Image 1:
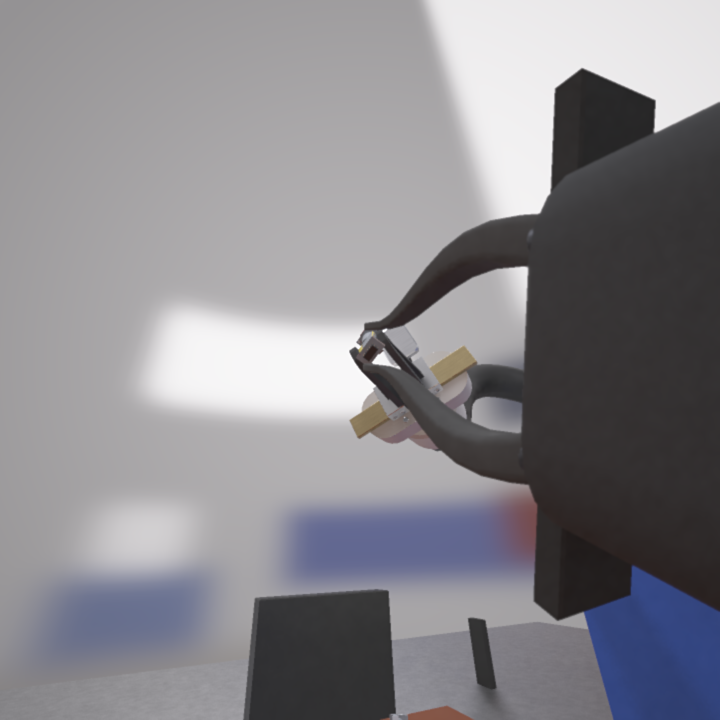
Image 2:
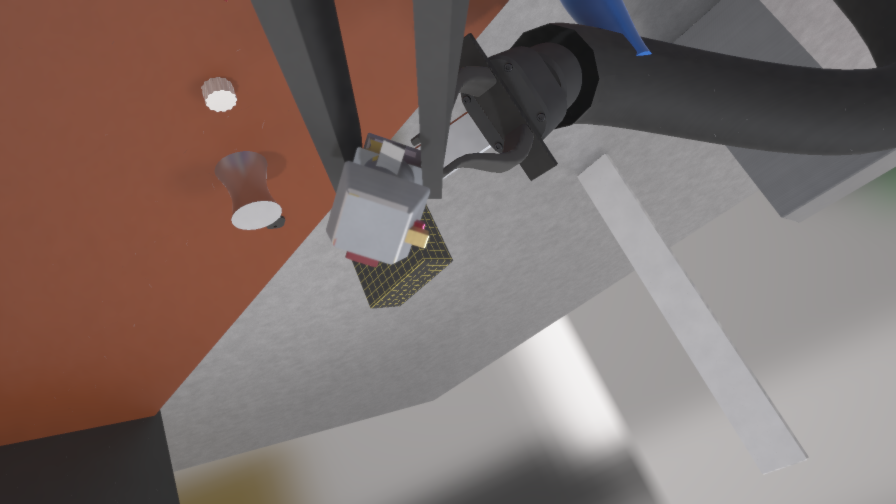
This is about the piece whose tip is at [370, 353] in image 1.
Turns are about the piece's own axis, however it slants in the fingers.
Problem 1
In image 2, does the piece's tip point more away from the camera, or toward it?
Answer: away
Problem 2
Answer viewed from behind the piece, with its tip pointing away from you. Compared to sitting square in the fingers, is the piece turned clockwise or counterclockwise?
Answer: clockwise
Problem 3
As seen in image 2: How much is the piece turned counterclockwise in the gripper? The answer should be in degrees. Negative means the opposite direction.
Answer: -19
